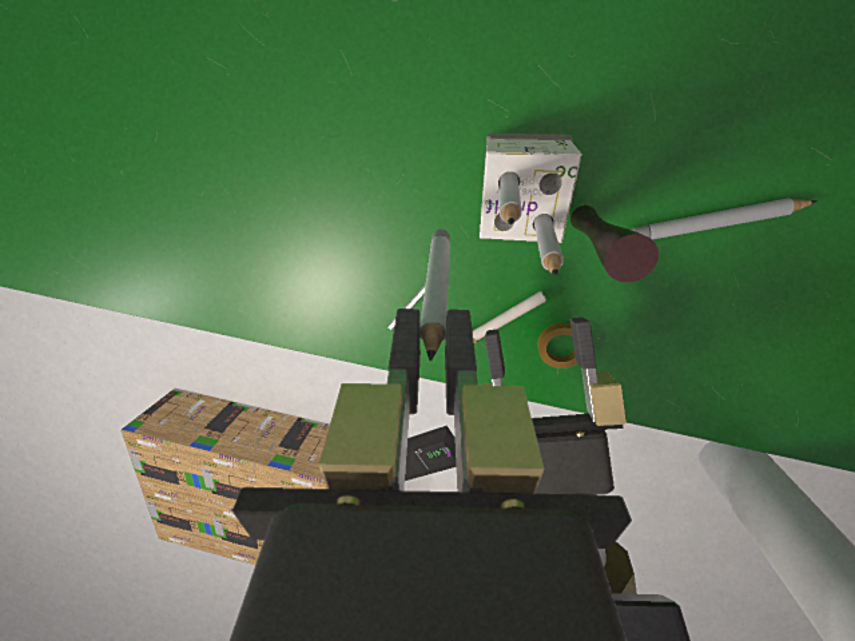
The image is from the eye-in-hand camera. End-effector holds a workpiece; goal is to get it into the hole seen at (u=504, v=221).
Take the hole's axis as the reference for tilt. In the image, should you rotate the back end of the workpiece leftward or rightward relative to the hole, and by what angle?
Leftward, 6°
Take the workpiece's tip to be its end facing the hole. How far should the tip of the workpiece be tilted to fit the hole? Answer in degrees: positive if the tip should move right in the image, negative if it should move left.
+6°
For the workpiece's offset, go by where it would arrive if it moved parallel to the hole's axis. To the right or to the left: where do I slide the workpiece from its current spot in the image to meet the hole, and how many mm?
To the right, 36.0 mm
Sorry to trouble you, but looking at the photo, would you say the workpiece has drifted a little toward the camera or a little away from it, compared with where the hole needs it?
away
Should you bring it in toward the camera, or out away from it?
In toward the camera
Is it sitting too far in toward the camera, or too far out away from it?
Too far out away from it
